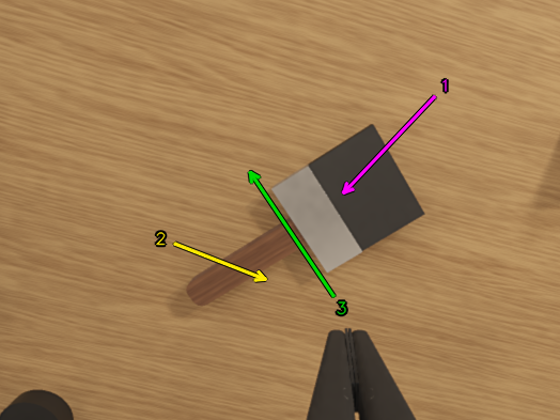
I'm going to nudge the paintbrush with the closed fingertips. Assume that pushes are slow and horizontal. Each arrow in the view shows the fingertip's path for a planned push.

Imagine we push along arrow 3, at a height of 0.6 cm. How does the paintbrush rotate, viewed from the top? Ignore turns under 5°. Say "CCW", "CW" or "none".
CW
